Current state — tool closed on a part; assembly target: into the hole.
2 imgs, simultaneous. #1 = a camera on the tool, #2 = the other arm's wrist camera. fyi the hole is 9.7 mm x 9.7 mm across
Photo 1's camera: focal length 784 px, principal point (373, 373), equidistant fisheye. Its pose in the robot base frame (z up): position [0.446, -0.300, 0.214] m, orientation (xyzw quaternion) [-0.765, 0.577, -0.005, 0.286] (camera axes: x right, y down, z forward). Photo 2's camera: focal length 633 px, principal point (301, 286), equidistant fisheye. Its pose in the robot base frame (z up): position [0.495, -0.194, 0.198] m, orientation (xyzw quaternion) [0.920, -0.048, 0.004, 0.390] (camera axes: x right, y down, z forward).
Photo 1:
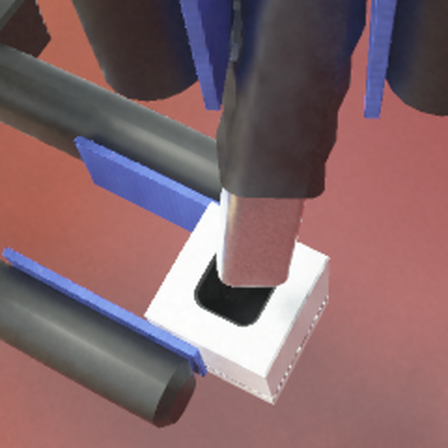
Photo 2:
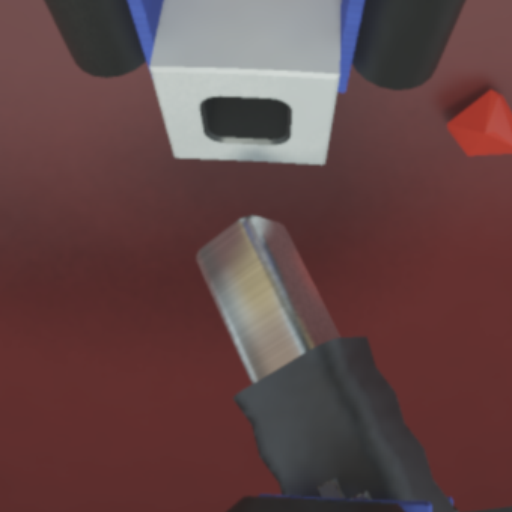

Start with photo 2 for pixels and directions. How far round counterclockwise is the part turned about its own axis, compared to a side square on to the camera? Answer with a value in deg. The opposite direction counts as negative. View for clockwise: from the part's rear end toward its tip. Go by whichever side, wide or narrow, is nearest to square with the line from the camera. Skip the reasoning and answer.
+27

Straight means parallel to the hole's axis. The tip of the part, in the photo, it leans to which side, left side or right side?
left

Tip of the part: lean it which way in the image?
Right

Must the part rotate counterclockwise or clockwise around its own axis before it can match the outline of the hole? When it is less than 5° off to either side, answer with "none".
Clockwise

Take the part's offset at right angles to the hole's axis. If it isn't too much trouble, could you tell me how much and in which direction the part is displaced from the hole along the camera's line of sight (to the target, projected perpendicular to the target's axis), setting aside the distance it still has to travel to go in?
3.6 mm away from the camera

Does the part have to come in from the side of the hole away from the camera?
Yes

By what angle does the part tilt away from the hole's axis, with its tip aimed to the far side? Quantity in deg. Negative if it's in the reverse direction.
+5

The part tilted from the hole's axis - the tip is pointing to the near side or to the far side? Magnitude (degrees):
Far side, 5°
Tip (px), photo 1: (251, 262)
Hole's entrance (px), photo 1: (236, 285)
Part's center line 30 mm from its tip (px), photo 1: (287, 56)
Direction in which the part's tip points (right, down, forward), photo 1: [-0.23, 0.61, 0.76]
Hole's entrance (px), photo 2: (246, 122)
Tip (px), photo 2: (239, 239)
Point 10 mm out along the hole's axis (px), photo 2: (239, 198)
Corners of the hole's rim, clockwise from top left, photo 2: (202, 98), (288, 101), (286, 144), (209, 140)
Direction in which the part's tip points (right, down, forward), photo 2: [-0.43, -0.86, 0.29]
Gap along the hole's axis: 13.6 mm
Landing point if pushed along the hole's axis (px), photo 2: (248, 137)
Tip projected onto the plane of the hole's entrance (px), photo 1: (258, 295)

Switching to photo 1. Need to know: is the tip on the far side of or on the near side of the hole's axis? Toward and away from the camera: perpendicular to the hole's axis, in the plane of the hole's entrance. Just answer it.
Near side

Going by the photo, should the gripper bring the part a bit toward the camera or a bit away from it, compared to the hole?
A bit away from the camera, 2.3 mm.

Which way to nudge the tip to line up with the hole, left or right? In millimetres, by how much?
Left, 2.7 mm
